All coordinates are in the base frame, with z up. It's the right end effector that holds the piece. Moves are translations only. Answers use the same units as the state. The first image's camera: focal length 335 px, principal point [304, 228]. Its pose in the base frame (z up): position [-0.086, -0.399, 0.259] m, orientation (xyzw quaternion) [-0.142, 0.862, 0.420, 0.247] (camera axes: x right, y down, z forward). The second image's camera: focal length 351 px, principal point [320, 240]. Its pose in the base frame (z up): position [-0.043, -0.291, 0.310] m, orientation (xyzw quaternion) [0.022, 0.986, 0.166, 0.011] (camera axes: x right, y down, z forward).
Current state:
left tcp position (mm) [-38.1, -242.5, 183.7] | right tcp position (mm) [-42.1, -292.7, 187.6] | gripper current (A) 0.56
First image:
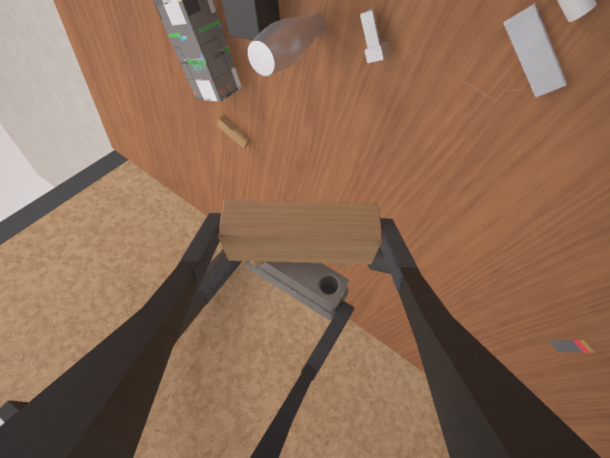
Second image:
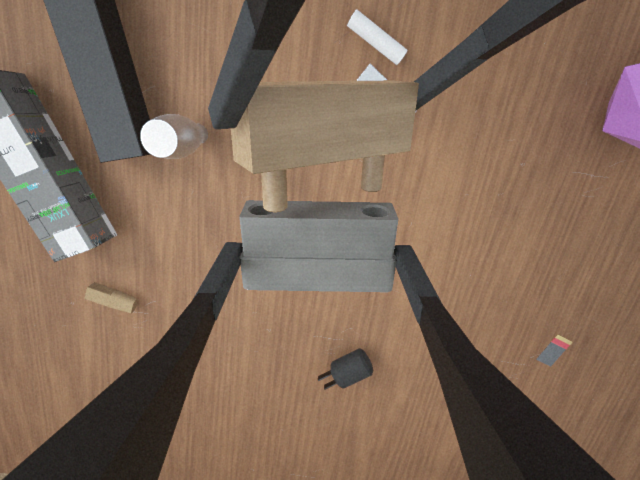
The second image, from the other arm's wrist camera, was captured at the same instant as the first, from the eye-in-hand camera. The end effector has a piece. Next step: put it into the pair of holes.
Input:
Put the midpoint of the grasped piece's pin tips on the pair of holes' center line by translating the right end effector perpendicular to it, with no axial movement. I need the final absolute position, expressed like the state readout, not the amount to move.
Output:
[-39.4, -292.5, 189.6]
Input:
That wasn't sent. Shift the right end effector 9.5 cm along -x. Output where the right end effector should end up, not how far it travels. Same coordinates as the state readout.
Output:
[-137.1, -292.7, 187.6]
